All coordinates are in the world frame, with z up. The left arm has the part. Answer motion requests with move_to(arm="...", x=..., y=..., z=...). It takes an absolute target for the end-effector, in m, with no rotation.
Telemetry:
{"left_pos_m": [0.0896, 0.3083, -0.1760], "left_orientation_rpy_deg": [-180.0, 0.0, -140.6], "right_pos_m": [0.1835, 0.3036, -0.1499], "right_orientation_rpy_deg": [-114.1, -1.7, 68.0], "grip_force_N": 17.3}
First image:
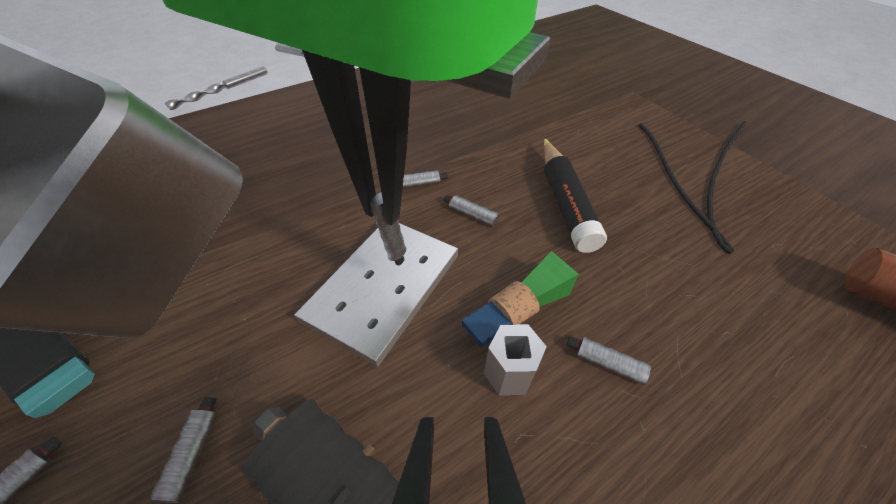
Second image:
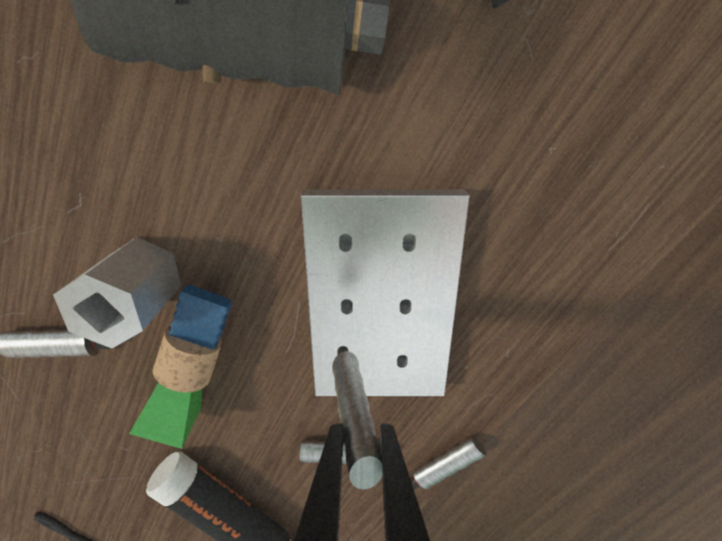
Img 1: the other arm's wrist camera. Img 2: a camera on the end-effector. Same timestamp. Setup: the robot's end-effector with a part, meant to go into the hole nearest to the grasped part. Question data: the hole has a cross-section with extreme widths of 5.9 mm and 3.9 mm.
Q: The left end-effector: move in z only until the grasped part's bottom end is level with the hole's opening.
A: move_to(arm="left", x=0.0896, y=0.3083, z=-0.1954)

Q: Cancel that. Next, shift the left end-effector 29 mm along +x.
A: move_to(arm="left", x=0.1186, y=0.3083, z=-0.1760)

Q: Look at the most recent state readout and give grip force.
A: 17.3 N
